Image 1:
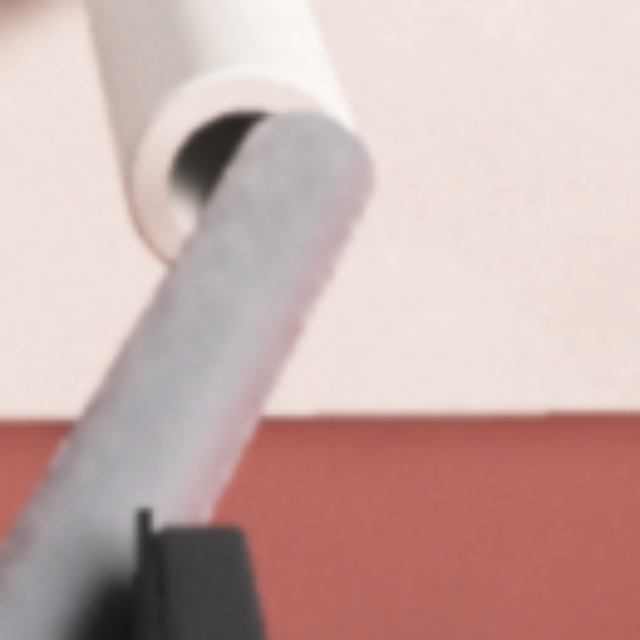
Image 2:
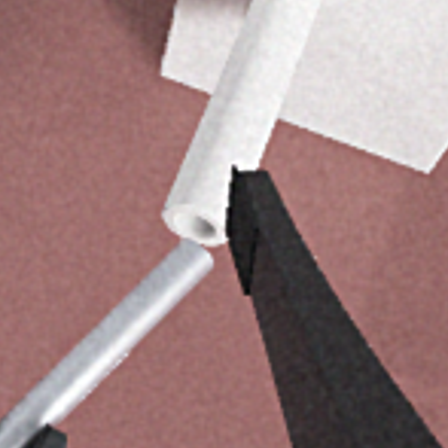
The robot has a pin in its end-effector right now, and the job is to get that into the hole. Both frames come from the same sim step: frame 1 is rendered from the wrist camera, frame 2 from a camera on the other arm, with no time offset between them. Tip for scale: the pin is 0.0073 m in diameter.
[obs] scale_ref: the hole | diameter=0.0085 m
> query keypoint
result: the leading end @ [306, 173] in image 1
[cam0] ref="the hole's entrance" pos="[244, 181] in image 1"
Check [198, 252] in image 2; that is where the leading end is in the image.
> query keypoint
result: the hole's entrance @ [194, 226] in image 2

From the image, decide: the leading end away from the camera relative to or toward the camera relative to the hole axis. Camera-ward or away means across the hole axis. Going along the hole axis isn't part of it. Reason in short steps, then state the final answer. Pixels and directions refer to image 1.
Image 1: leading end at [306, 173], hole at [244, 181]
Image 2: leading end at [198, 252], hole at [194, 226]
Let g be the gap along the axis, d the offset away from image 1's camera, and s the offset to the right in image 1
s ≈ 3.2 mm
In image 1 it looks 0.5 mm out along the axis: 0.41 g + 0.91 d - 0.02 s = 0.5
In image 2 it looks 4.2 mm out along the axis: 0.88 g + 0.44 d - 0.16 s = 4.2
Solving: g = 6.5 mm, d = -2.3 mm
=> toward
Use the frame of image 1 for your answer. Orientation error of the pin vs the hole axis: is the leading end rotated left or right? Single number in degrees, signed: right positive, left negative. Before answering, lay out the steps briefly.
Leading end at [306, 173]
30 mm back along its center line: [144, 463]
If it were straight, that would be at [397, 435]
The difference has a component of 249.7 px left
At about 22.6 px/mm, that's 249.7 / 22.6 = 11.0 mm
Its tail end leans asin(11.0 / 30) = 22° that way, so its leading end points right
=> 22
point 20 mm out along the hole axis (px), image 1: [292, 339]
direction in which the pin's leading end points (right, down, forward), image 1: [0.33, -0.53, 0.78]
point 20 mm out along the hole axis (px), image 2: [157, 318]
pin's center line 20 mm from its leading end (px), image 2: [121, 329]
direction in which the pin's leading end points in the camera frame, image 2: [0.71, -0.65, 0.27]
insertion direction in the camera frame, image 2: [0.41, -0.80, 0.44]
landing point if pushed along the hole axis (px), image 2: [209, 223]
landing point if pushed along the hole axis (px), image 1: [290, 127]
